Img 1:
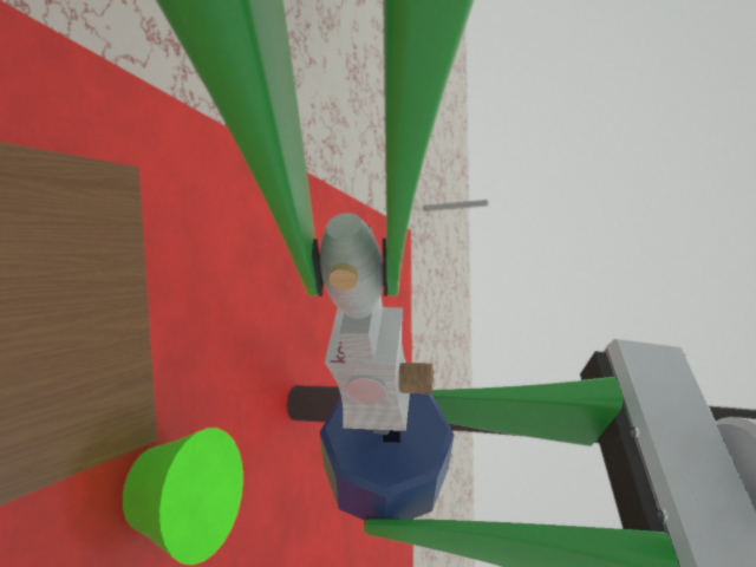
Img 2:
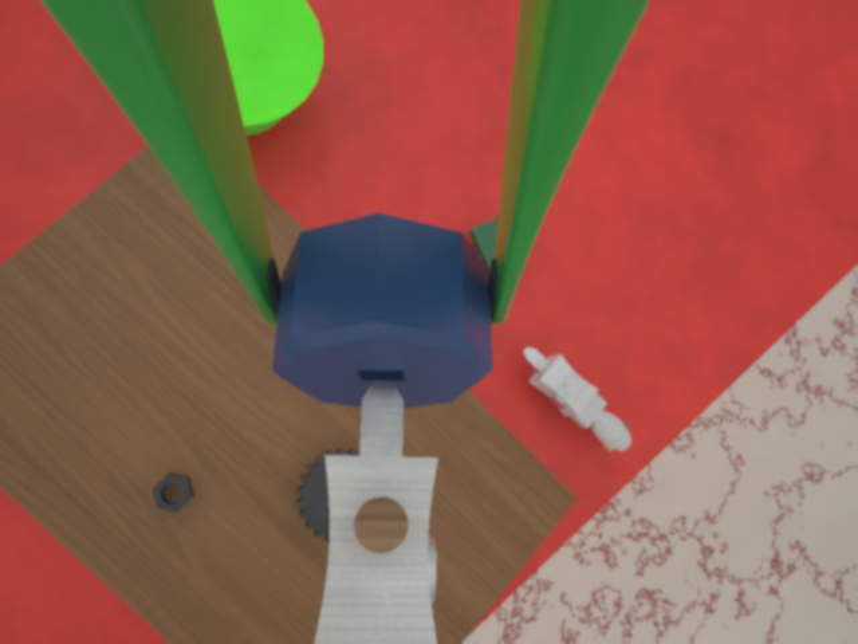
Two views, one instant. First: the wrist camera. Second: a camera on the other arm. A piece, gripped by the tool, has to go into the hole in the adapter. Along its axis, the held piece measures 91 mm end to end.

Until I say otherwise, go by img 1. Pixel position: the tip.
[384, 429]
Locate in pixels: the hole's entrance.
[391, 429]
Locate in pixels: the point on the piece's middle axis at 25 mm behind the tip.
[375, 386]
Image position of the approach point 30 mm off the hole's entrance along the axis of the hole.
[393, 377]
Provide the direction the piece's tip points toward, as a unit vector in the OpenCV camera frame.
[0.12, 0.72, 0.68]
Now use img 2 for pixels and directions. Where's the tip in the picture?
[383, 382]
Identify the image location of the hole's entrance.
[381, 376]
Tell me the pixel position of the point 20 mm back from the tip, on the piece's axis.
[379, 476]
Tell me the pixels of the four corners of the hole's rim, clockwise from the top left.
[358, 371], [403, 371], [404, 381], [360, 381]
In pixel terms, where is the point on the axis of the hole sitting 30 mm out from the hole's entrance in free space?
[376, 521]
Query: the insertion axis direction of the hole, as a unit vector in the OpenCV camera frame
[0.00, -0.90, 0.44]
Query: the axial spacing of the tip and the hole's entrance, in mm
0.3 mm
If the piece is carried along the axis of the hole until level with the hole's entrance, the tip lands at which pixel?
[383, 380]
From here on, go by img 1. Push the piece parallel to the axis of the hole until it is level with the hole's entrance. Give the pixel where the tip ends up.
[384, 430]
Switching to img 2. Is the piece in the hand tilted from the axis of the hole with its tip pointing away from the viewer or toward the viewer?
toward
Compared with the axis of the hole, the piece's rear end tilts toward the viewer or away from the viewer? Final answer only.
away
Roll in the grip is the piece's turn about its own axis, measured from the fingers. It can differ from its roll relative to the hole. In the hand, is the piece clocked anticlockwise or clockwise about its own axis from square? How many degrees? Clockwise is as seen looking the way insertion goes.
clockwise, 6 deg
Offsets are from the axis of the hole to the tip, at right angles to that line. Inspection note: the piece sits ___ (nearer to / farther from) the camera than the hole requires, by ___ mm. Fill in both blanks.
Farther from, 2.6 mm
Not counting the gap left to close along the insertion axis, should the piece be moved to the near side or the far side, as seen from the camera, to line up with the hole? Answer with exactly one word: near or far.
near
